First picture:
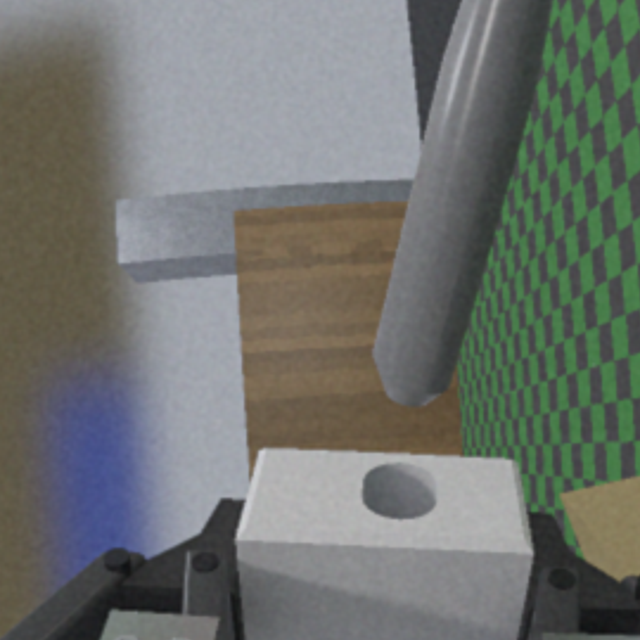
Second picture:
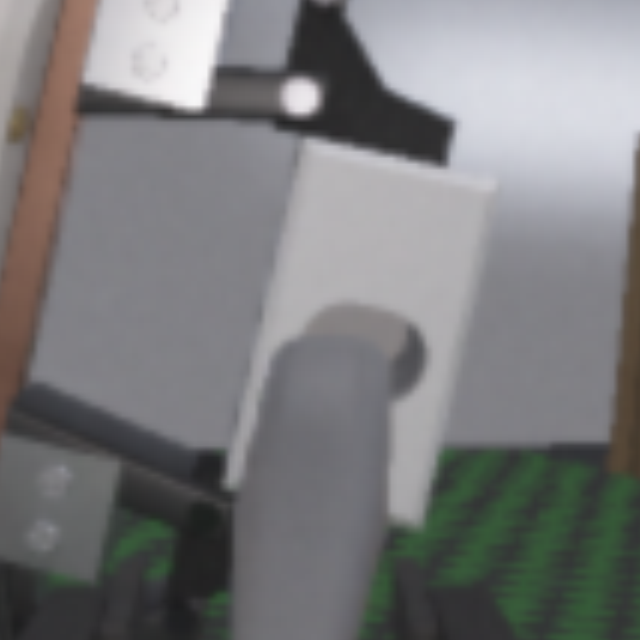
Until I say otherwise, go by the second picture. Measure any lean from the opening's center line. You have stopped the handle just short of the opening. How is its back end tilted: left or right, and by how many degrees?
Left, 4°

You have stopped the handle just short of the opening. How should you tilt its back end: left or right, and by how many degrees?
Right, 4°

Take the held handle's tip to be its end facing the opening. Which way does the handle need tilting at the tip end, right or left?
Left

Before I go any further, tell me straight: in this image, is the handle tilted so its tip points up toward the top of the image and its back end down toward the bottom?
Yes

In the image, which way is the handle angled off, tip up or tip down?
Tip up

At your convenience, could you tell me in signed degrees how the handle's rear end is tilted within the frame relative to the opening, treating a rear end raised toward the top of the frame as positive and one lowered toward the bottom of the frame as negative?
-10°

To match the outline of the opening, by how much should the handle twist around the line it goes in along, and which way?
Clockwise, 14°.

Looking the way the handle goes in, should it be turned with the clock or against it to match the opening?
With it

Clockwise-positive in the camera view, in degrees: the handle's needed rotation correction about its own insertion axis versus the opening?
14°

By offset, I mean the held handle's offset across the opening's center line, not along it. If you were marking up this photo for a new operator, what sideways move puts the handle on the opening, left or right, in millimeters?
Right, 4.8 mm

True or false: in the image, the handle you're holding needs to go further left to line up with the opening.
False

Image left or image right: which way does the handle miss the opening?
Image left

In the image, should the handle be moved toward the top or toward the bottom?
Bottom
